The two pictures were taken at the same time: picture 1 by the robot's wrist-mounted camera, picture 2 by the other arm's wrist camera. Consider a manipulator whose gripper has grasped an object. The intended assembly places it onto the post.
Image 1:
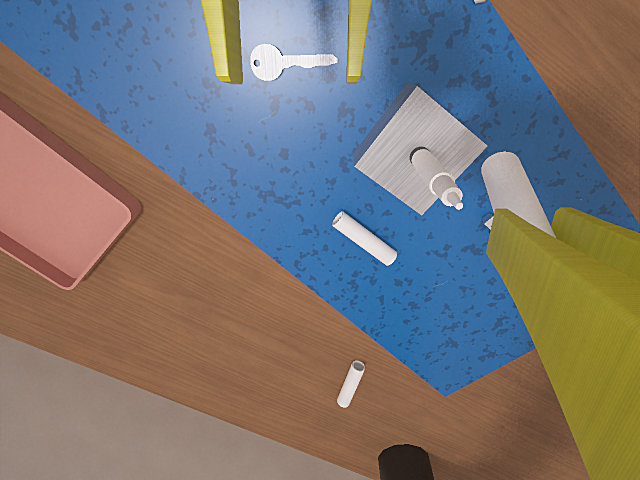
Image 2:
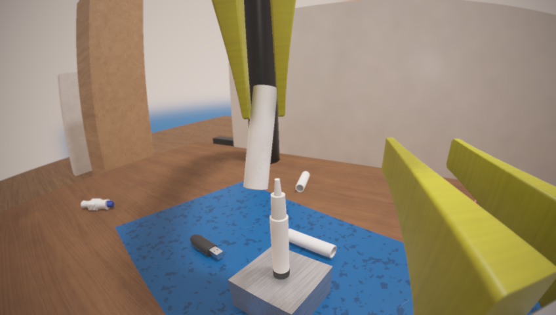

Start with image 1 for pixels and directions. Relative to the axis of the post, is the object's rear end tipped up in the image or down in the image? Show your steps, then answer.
Leading end at (500, 166)
20 mm back along its center line: (512, 198)
If it were straight, that would be at (526, 185)
The difference has a component of 15.3 px down in the image
At about 3.0 px/mm, that's 15.3 / 3.0 = 5.1 mm
Its rear end leans asin(5.1 / 20) = 15° that way, so its leading end points up in the image
=> Down

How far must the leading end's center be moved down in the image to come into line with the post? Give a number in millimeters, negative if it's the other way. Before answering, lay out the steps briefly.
Leading end at (500, 166), post at (459, 206)
Gap along the axis ≈ 2.3 mm
Pushed straight on, it lands at (497, 165)
Its miss has a component of 42.5 px up in the image
Scale that way ≈ 2.49 px/mm
Offset = 42.5 / 2.49 = 17.1 mm
=> 17.1
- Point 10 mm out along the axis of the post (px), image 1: (467, 216)
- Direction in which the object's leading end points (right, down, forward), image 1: [0.17, -0.68, 0.71]
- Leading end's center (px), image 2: (255, 187)
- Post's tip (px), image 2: (277, 179)
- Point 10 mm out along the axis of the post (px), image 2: (276, 163)
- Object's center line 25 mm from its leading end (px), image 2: (260, 140)
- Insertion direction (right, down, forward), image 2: [0.04, 0.95, 0.30]
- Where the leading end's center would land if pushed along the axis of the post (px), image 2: (255, 191)
